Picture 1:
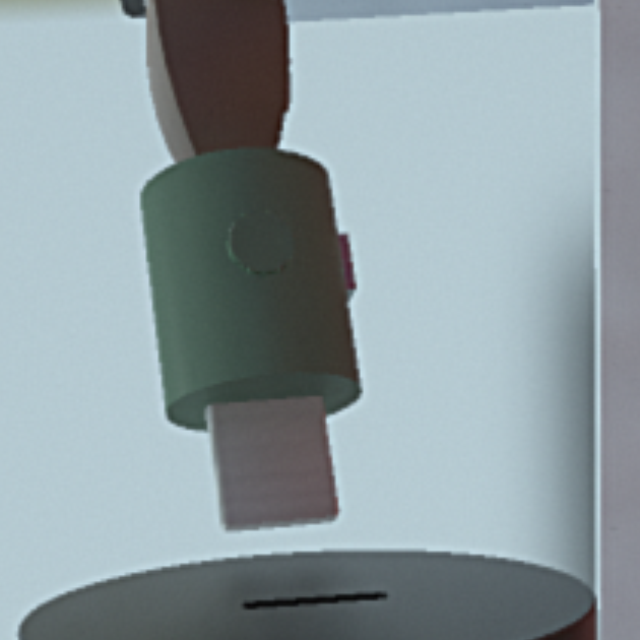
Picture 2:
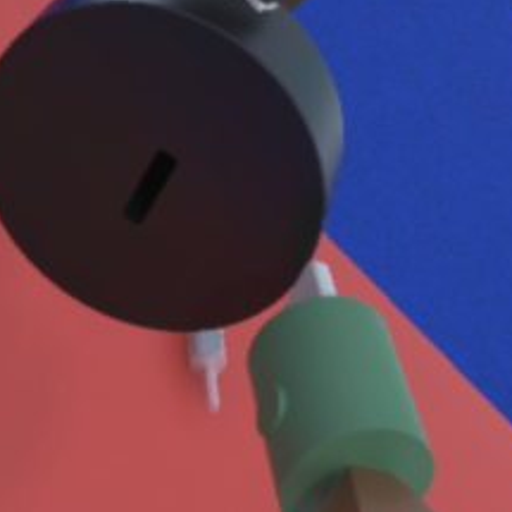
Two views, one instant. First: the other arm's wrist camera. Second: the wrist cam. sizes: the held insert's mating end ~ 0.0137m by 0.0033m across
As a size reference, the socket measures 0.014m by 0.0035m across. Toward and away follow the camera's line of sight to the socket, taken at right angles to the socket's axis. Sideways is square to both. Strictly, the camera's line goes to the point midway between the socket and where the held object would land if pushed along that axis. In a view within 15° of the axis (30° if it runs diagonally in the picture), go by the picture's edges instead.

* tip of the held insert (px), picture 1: (280, 524)
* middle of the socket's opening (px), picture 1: (315, 600)
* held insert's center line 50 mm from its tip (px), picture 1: (226, 125)
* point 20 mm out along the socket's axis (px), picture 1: (304, 390)
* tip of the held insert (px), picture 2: (300, 292)
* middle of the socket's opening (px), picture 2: (149, 188)
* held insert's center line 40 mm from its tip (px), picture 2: (355, 479)
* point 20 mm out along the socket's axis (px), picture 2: (113, 251)
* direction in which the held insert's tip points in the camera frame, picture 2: [-0.25, -0.75, 0.61]
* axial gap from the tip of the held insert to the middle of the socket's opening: 3 mm
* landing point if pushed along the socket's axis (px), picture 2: (303, 283)
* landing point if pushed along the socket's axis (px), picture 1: (282, 551)
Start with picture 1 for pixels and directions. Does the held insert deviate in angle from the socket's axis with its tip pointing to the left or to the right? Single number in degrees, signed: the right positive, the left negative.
5
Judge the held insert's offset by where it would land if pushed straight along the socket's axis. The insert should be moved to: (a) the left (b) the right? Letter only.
b
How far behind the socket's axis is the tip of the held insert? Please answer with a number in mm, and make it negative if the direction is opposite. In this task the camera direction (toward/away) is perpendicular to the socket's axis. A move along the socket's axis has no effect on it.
28
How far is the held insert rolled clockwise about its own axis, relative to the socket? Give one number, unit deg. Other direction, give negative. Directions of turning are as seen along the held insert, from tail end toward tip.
-6
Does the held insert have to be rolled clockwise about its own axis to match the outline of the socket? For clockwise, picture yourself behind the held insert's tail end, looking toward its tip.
yes
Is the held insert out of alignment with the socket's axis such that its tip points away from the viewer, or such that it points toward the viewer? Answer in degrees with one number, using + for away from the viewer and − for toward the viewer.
-21
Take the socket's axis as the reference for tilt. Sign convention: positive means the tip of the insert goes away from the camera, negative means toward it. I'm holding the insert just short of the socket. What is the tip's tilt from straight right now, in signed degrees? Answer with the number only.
-21
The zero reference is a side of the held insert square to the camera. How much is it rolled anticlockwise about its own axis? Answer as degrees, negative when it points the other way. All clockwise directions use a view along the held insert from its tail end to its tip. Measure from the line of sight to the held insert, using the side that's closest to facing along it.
11
